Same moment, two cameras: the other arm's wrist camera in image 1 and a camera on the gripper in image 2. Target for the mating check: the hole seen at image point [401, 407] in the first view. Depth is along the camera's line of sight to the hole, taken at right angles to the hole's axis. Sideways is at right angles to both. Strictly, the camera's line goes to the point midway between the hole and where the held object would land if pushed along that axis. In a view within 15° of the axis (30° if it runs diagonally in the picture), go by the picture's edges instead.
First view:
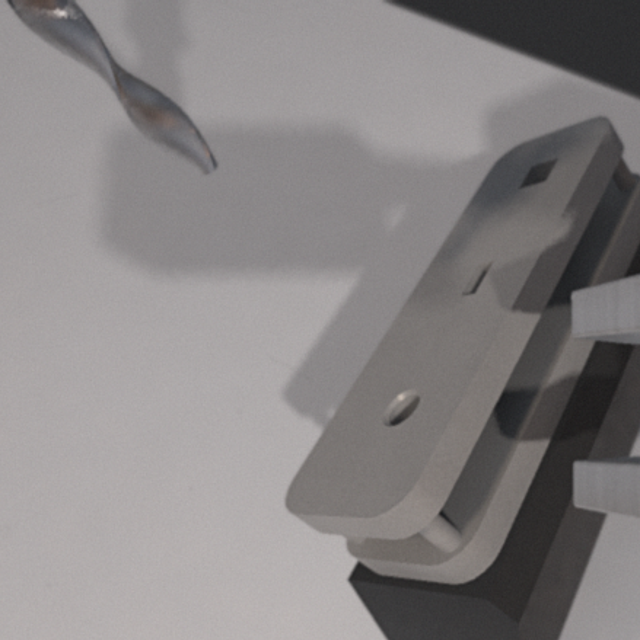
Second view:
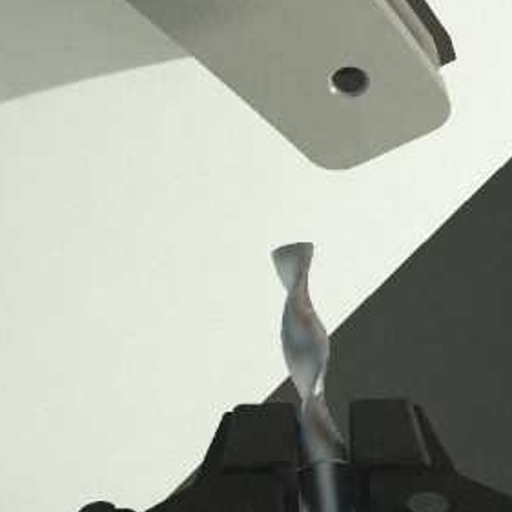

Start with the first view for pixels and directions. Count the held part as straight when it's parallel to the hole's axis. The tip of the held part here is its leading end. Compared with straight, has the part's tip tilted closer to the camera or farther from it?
Farther from the camera.
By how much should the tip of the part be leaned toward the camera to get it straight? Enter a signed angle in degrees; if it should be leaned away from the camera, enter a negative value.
5.5°
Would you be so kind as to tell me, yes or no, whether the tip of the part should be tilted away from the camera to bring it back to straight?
No
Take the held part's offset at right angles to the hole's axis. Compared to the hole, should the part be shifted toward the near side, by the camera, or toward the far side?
Toward the near side, 12.7 mm.
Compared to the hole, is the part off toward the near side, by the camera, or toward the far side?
Toward the far side, 12.7 mm.
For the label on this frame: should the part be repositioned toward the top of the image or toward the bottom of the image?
Bottom
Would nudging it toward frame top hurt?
Yes
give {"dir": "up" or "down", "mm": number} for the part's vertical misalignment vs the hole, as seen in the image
{"dir": "up", "mm": 7.2}
